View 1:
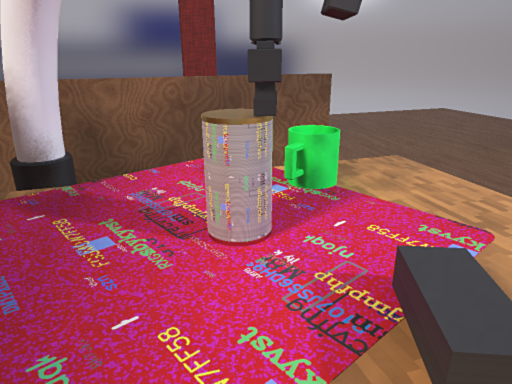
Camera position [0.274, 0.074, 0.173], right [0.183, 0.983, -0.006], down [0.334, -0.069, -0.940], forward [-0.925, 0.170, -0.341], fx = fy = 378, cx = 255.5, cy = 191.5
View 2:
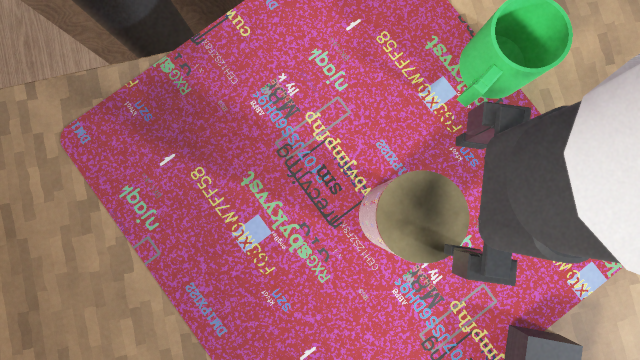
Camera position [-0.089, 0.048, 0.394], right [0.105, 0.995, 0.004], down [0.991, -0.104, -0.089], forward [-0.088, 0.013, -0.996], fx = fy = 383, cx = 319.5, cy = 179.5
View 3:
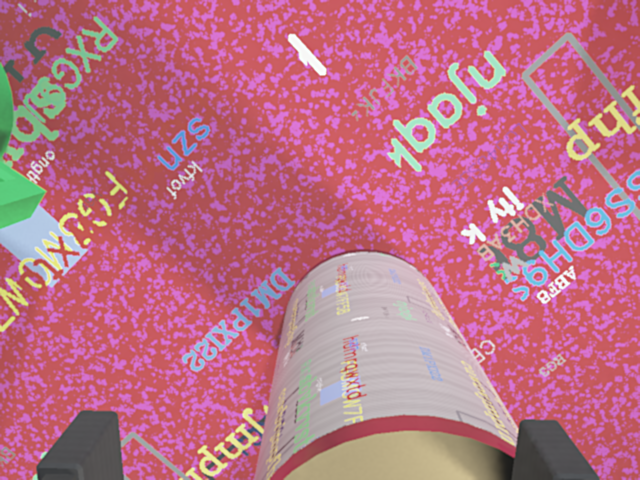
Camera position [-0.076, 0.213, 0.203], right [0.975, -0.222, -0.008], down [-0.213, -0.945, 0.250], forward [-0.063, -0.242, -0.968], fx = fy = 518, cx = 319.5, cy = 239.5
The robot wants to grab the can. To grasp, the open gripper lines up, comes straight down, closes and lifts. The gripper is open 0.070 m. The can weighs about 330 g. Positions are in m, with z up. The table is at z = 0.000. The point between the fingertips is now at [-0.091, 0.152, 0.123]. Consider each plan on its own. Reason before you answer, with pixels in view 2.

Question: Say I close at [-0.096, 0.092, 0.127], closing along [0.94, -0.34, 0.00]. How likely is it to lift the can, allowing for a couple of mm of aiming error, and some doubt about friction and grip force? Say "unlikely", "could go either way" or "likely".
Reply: Open fingertips: [368, 247] and [391, 150]
Their height above the table: 0.127 m
Way in: clear.
Between the pads: nothing. They close 0.005 m short of it.
Answer: unlikely

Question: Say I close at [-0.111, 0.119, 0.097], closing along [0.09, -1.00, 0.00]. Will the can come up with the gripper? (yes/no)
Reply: Open fingertips: [361, 185] and [448, 168]
Their height above the table: 0.097 m
Way in: clear.
The fingers overlap it by 0.025 m from their tips.
They meet a corner or a slope.
That's too steep for friction to hold.
Answer: no
